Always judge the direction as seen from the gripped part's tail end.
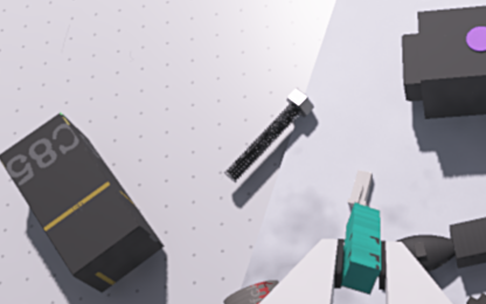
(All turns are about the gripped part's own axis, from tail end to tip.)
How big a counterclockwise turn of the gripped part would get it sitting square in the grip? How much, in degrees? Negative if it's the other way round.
17

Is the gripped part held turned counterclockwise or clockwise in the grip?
clockwise
